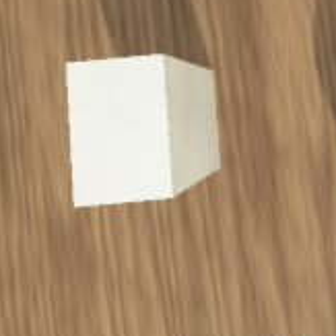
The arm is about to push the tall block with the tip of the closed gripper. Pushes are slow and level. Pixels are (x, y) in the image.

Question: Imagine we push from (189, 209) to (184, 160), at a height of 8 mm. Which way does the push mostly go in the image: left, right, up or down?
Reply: up

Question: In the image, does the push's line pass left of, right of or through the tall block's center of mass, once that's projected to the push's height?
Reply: Through it

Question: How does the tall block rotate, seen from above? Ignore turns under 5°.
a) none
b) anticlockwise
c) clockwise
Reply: a
